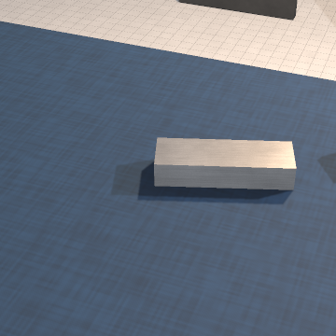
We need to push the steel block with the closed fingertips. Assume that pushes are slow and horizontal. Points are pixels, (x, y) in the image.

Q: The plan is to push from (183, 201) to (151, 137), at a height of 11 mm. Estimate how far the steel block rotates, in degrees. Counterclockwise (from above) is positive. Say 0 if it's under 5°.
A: -40
